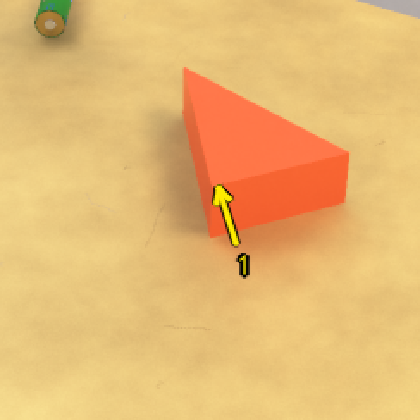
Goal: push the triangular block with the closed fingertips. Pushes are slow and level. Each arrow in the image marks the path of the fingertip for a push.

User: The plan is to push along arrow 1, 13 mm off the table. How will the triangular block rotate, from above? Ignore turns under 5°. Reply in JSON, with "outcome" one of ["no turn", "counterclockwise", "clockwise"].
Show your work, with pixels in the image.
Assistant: The push goes from (235, 243) to (218, 188).
In the image, it goes mostly up.
The center of mass is at (245, 157).
The push's line passes left of the center of mass.
Pushing up, left of the center of mass, turns it clockwise.
Answer: {"outcome": "clockwise"}
